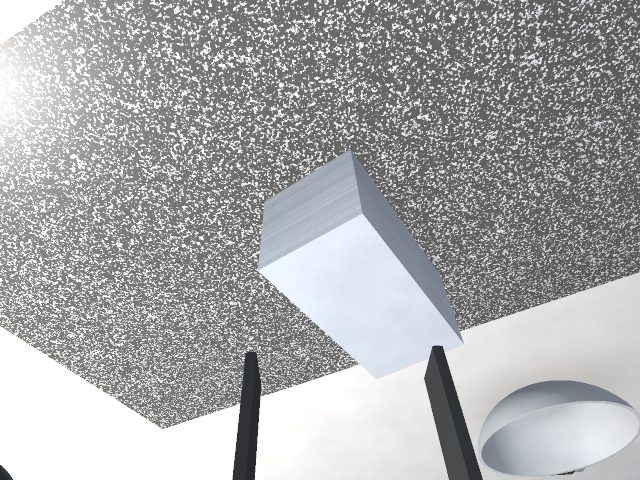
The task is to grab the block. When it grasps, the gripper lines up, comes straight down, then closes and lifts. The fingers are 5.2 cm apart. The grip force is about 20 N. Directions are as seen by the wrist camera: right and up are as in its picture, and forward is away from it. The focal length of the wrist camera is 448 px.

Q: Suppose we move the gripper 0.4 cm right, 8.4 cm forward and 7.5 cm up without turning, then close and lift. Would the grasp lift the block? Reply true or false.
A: false

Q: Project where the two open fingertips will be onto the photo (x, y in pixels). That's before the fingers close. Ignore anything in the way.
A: [290, 166] and [395, 164]

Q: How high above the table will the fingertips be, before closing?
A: 2.0 cm

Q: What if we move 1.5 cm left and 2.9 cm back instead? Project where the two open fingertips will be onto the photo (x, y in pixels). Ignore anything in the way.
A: [180, 401] and [395, 393]

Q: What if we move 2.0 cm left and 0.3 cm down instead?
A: [195, 376] and [364, 370]

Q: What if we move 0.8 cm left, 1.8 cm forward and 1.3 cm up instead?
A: [244, 313] and [393, 309]

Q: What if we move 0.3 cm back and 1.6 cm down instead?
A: [257, 424] and [430, 417]

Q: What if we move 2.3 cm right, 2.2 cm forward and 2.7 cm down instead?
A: [332, 424] and [477, 419]

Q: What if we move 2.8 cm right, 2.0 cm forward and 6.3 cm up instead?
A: [345, 170] and [492, 167]

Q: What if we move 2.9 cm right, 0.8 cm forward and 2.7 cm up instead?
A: [351, 275] and [509, 270]
